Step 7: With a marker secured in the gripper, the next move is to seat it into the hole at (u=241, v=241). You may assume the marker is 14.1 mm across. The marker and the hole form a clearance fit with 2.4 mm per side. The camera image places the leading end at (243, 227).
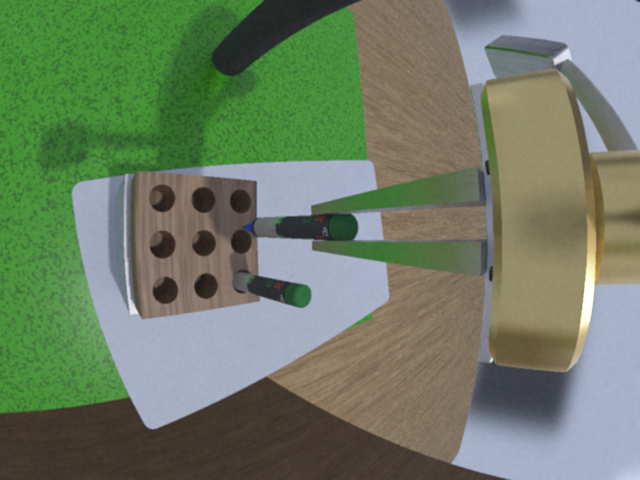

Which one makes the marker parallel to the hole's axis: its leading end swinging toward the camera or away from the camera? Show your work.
If it were straight, the marker would be seen about 29° from end-on
It's seen about 32° from end-on
Its back end leans 32 - 29 = 3° away from the camera, so its leading end points toward the camera
=> away
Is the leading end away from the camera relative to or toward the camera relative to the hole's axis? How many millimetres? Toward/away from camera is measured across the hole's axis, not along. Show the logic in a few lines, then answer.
Leading end at (243, 227), hole at (241, 241)
Gap along the axis ≈ 0.2 mm
Pushed straight in, it lands at (243, 227)
Its miss has a component of 2.2 px away from the camera
Scale that way ≈ 1.13 px/mm
Offset = 2.2 / 1.13 = 1.9 mm
=> away, 1.9 mm
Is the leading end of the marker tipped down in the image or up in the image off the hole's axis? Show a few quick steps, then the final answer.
Leading end at (243, 227)
50 mm back along its center line: (285, 227)
If it were straight, that would be at (281, 225)
The difference has a component of 2.2 px down in the image
At about 1.58 px/mm, that's 2.2 / 1.58 = 1.4 mm
Its back end leans asin(1.4 / 50) = 2° that way, so its leading end points up in the image
=> up
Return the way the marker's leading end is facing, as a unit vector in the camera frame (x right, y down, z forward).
[-0.74, -0.01, 0.68]
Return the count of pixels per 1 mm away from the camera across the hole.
1.1
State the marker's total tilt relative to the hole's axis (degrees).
4°
